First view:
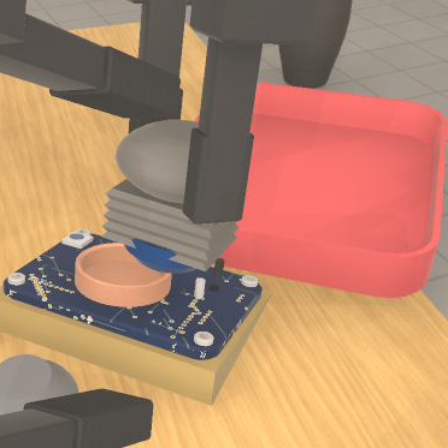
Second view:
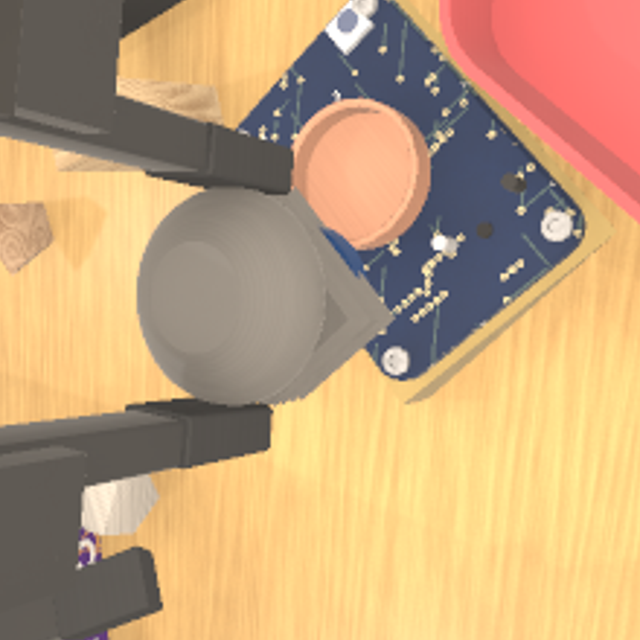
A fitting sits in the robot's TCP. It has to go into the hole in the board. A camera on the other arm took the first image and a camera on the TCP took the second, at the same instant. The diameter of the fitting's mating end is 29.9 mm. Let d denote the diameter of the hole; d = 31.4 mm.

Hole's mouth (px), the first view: x=124, y=263
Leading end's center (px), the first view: x=167, y=256
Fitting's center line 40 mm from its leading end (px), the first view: x=185, y=139
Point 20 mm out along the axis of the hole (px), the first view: x=127, y=212
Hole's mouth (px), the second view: x=347, y=172
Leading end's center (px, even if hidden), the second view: x=315, y=293
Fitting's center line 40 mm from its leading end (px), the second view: x=203, y=297
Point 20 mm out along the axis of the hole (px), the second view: x=302, y=158
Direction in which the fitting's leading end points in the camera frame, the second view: [0.55, -0.02, 0.84]
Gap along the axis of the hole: 16 mm
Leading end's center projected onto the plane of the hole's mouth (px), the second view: x=351, y=295
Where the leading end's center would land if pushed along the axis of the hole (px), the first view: x=163, y=300
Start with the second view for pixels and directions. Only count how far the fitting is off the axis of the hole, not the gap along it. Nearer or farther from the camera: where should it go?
farther
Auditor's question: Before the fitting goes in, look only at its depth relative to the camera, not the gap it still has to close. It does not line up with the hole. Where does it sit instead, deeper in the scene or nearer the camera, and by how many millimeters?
Nearer the camera, 8 mm
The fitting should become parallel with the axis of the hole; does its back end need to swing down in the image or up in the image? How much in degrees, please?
Up, 3°
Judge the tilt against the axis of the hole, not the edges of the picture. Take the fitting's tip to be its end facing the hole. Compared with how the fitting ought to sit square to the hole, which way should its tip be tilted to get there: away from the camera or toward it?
Toward it
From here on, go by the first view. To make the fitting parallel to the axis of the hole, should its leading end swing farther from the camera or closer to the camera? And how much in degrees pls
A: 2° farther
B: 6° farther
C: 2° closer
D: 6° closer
C
